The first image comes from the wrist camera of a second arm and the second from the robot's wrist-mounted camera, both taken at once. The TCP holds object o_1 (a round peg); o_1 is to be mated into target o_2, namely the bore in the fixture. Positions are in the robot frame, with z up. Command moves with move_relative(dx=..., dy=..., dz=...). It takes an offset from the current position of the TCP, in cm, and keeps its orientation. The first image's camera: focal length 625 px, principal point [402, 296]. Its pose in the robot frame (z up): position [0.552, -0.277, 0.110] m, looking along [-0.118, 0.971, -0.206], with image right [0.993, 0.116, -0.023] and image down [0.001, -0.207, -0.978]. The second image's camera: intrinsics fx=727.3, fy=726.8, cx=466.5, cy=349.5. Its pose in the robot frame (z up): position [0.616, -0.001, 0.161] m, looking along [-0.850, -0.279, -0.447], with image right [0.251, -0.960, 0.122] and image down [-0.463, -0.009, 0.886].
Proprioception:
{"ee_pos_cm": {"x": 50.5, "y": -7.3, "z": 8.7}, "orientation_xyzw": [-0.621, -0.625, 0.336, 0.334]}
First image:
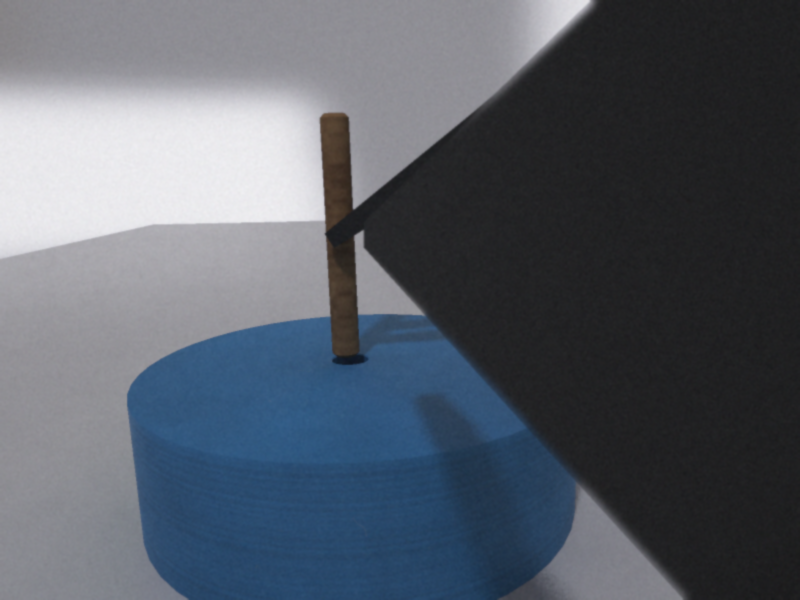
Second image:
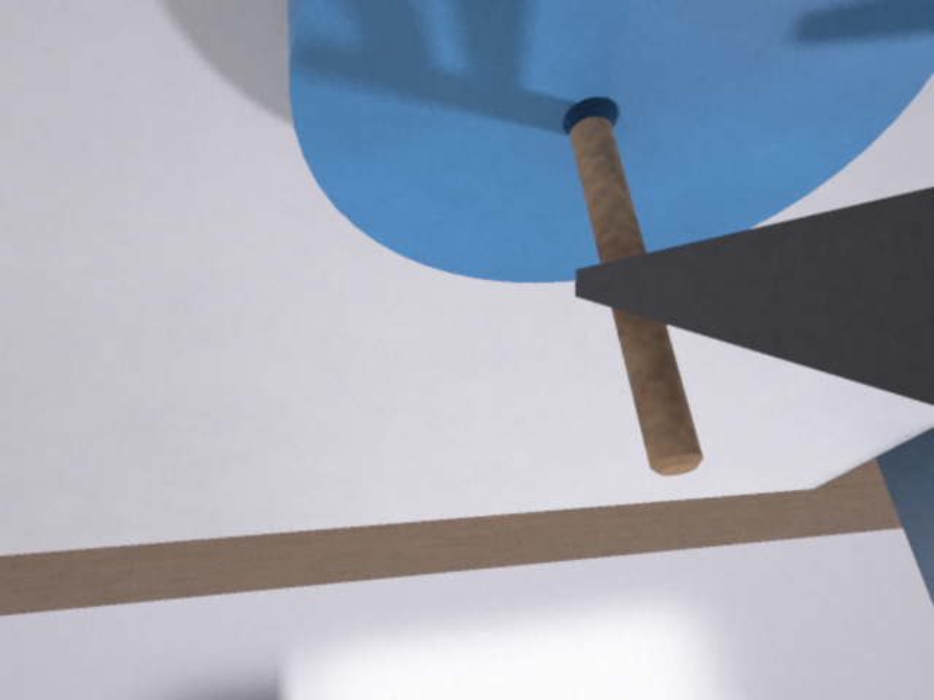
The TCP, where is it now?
{"x": 50.5, "y": -7.3, "z": 8.7}
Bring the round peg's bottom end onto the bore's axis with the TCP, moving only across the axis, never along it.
move_relative(dx=0.1, dy=0.0, dz=0.0)
